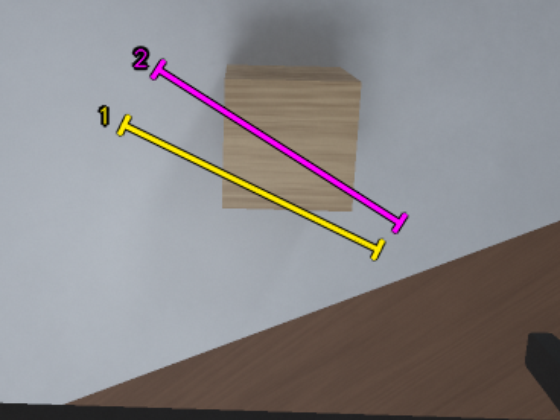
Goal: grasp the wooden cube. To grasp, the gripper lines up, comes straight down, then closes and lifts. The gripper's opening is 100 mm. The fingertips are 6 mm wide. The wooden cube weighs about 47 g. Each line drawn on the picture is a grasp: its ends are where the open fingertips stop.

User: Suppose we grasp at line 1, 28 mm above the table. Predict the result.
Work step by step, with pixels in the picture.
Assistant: Open fingertips: [124, 125] and [377, 249]
Way in: clear.
The fingers overlap it by 15 mm from their tips.
They meet a corner or a slope.
That's too steep for friction to hold.
Answer: It slips out as the fingers close.
